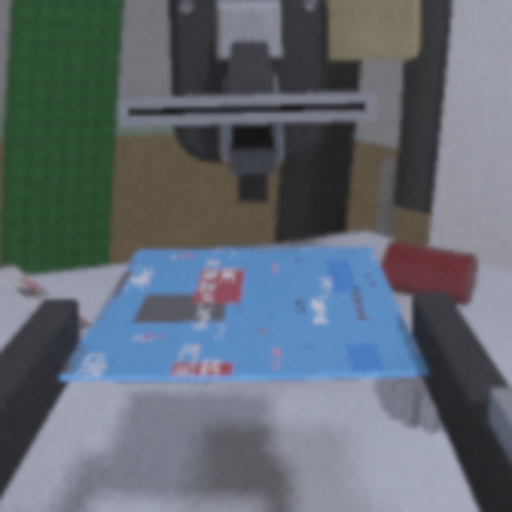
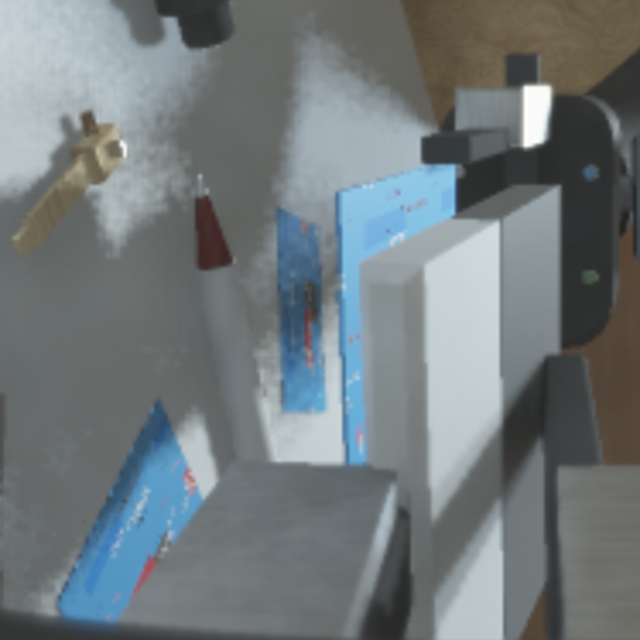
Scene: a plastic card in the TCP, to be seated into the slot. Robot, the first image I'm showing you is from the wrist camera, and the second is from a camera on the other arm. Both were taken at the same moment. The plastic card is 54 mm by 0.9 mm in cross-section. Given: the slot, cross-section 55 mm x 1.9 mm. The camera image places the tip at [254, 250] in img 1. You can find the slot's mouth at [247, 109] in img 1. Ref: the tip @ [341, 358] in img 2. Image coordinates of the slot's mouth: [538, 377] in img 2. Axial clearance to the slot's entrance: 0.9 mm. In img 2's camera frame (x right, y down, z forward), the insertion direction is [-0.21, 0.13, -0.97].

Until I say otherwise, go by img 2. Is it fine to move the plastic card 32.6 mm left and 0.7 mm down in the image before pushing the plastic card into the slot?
No. That move goes the wrong way. Tilt the plastic card's back end 4° right, pivoting on its tip. Shift the plastic card 32.6 mm right and 0.7 mm down in the image. Then slide it straight in.
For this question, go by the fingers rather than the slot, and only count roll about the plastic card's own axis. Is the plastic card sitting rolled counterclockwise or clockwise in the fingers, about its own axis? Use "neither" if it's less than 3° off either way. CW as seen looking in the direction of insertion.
neither
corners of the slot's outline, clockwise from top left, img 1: [130, 108], [364, 102], [364, 110], [130, 116]
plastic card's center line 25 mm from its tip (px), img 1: [251, 276]
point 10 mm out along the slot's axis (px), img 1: [247, 109]
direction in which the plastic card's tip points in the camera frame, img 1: [0.01, -0.11, 0.99]
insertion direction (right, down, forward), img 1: [-0.02, -0.04, 1.00]
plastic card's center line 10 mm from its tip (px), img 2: [359, 345]
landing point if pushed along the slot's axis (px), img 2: [340, 360]
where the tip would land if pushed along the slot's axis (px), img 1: [253, 249]
